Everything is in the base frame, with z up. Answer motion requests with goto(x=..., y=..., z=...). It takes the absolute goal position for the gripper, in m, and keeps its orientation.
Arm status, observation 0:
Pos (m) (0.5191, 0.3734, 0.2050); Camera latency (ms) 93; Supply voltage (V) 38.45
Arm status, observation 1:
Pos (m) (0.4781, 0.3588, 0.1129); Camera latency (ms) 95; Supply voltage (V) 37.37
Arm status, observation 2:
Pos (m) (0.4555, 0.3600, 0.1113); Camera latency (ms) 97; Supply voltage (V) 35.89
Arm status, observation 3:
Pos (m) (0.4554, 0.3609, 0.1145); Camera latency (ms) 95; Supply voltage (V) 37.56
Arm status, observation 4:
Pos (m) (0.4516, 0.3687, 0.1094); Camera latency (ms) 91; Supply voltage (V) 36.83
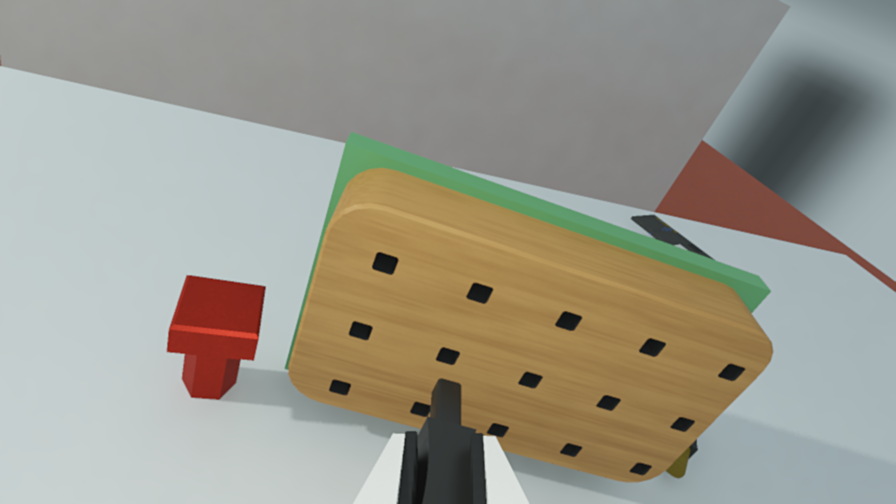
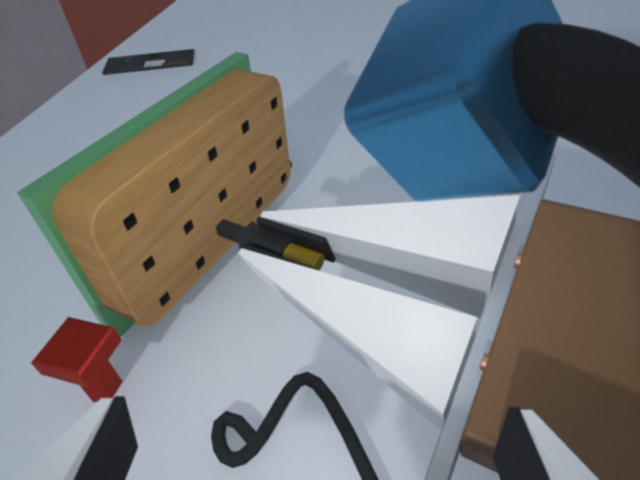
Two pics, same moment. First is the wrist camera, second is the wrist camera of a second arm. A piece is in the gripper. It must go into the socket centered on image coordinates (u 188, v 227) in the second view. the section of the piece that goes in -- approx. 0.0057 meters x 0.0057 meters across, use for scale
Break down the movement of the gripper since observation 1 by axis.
(-0.0265, 0.0099, -0.0035)
